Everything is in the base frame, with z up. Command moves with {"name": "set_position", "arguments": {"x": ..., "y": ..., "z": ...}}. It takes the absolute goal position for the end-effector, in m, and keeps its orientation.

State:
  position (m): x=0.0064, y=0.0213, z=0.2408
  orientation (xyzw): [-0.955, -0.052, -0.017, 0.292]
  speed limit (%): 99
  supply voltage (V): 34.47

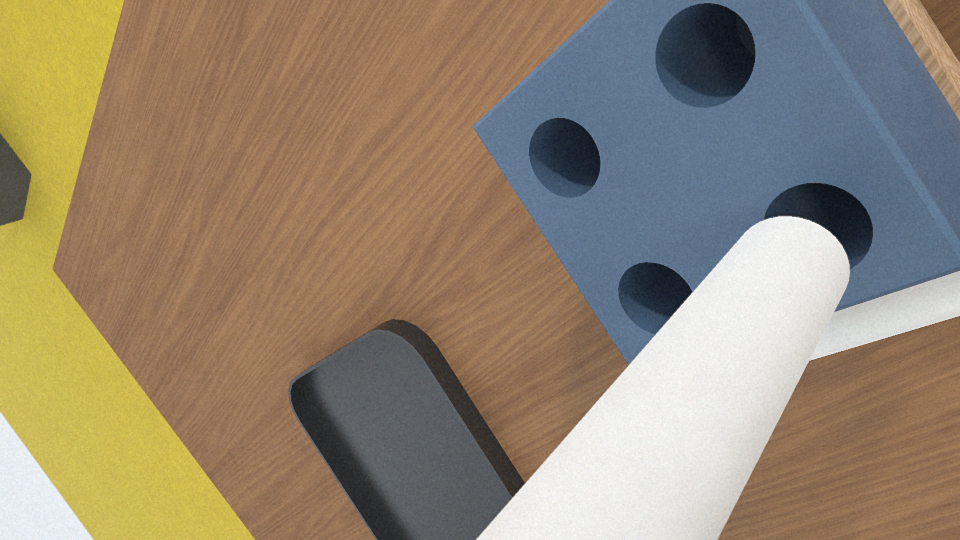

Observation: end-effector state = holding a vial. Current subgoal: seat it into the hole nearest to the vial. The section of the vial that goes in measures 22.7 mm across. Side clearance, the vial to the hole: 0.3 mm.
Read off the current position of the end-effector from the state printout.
x=0.0064, y=0.0213, z=0.2408
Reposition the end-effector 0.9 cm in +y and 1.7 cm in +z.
{"name": "set_position", "arguments": {"x": 0.0064, "y": 0.0303, "z": 0.2578}}
